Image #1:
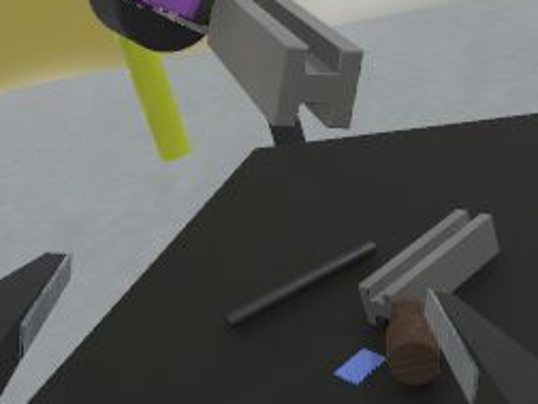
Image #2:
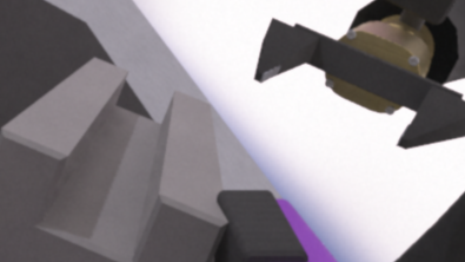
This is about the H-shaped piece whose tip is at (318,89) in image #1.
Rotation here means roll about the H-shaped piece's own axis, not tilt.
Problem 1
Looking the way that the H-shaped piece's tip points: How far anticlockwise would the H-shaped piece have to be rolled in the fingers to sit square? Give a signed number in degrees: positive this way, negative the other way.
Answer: 21
